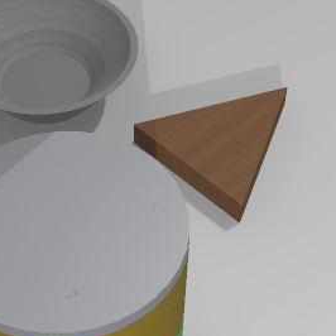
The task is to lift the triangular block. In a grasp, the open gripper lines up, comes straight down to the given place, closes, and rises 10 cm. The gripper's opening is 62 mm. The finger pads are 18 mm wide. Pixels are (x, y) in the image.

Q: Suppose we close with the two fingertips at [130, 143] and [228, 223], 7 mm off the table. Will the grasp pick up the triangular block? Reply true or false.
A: false
